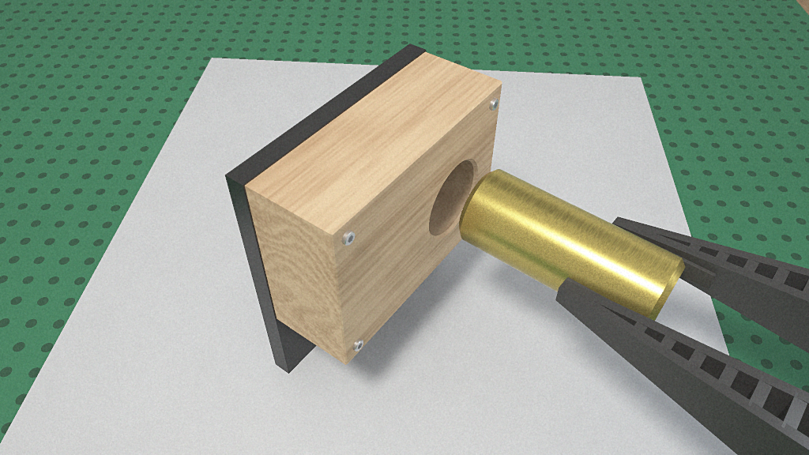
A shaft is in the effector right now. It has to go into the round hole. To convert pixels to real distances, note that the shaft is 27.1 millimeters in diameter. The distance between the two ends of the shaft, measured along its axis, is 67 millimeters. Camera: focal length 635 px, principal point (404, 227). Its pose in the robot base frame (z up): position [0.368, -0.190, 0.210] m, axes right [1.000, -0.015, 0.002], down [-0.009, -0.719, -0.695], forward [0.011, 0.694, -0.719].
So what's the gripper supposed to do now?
Move the shaft 2.6 mm down in the image and 4.6 mm closer to the camera. Then push it straight in.
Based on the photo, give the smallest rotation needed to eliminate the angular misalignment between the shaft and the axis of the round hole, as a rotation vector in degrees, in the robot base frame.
[-1, -2, 0]
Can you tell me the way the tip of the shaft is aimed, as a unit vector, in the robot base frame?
[-0.79, 0.61, 0.04]
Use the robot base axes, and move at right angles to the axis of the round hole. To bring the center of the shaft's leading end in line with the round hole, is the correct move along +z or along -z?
+z
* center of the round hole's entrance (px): (454, 199)
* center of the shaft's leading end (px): (477, 202)
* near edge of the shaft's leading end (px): (467, 197)
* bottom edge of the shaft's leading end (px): (461, 232)
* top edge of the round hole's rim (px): (472, 162)
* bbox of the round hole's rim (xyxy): [430, 161, 476, 237]
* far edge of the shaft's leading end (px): (486, 207)
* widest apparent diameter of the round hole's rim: 83 px
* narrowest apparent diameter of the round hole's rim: 30 px
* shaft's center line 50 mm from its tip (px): (613, 273)
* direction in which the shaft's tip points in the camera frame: [-0.80, -0.46, 0.38]
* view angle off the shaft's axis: 72 deg
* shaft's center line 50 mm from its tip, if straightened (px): (615, 269)
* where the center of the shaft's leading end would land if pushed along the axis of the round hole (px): (461, 195)
